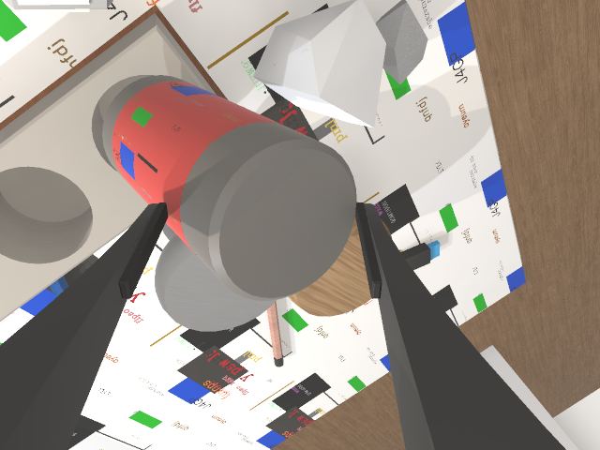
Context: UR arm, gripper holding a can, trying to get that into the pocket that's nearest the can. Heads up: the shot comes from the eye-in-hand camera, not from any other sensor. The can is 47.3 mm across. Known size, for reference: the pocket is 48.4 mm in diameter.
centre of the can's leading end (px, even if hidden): (159, 132)
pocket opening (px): (150, 131)
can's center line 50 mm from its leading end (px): (209, 168)
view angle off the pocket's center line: 17.6°
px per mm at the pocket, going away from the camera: 2.2
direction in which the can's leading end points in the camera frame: [-0.55, -0.38, 0.75]
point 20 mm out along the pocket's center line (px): (151, 146)
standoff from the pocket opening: 11 mm
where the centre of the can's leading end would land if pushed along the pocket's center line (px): (158, 124)
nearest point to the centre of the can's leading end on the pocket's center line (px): (151, 139)
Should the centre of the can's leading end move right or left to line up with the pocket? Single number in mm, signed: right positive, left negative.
-4
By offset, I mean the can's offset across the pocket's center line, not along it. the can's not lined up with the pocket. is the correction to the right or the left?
to the left
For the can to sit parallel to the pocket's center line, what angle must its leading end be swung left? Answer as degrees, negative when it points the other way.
-18.2
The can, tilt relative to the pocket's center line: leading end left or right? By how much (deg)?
left, 18.2°
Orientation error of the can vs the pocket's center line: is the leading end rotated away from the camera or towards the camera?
away
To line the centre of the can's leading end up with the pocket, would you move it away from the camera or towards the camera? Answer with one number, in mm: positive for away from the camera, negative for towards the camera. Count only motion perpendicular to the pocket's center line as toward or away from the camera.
3
